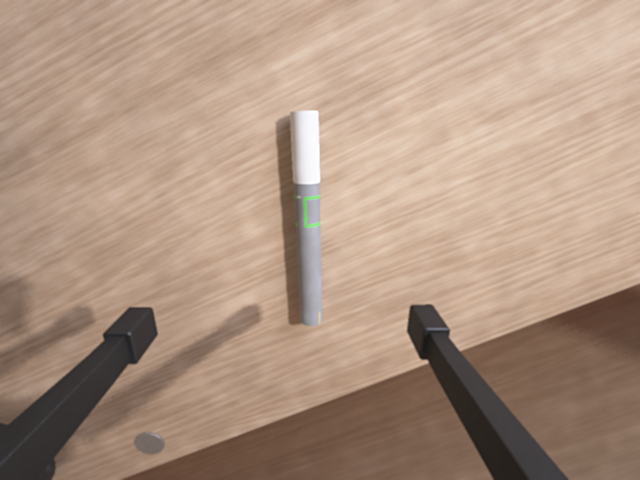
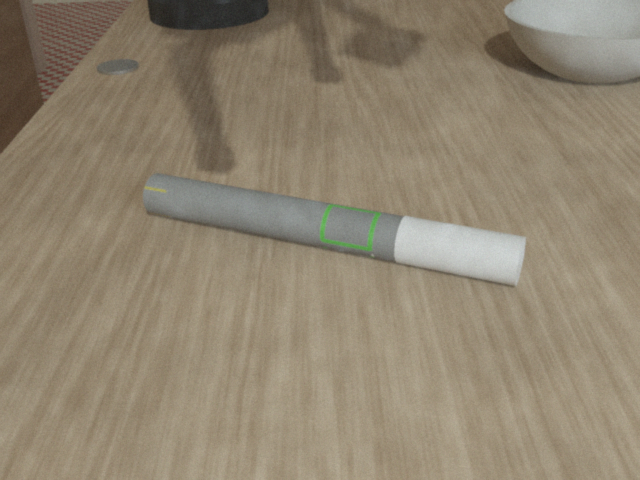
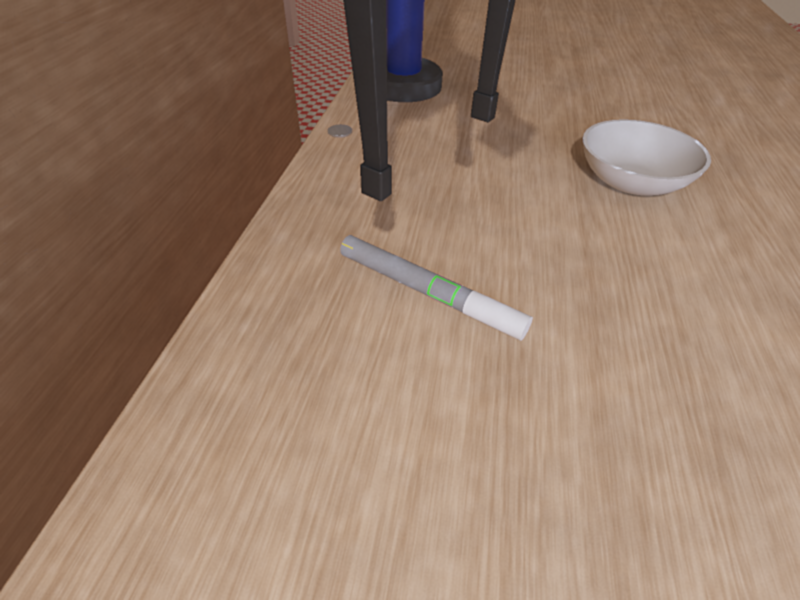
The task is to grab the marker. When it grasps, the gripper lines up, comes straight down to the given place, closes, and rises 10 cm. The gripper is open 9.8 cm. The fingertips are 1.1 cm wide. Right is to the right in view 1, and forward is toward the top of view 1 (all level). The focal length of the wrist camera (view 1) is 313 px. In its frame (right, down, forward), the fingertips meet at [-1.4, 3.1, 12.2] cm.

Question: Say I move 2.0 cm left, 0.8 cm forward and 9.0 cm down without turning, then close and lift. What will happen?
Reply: It's held firmly, and lifts cleanly.

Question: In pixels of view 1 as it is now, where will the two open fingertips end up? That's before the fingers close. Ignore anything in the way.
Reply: [186, 229] and [337, 229]

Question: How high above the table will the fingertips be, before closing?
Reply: 0.8 cm
